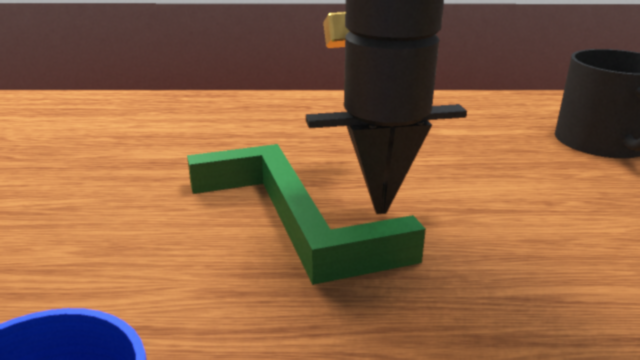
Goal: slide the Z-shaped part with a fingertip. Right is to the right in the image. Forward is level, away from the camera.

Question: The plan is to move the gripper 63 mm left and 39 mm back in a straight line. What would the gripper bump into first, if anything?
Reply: The Z-shaped part
